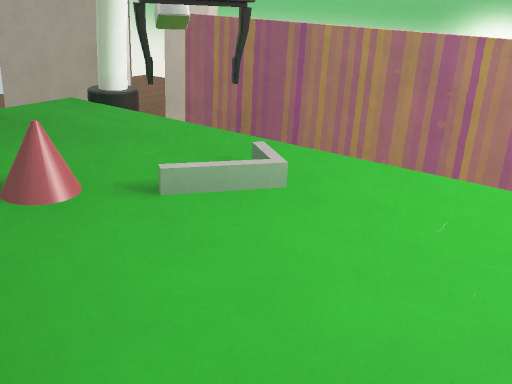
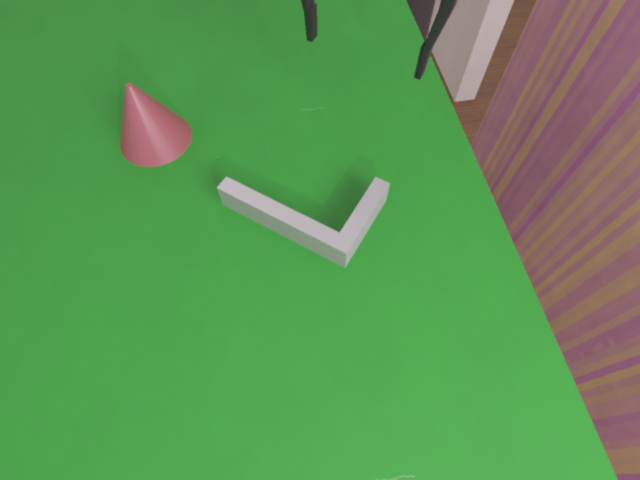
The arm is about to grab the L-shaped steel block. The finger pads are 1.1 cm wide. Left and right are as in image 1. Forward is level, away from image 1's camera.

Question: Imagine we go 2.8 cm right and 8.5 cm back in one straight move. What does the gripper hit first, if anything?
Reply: Nothing
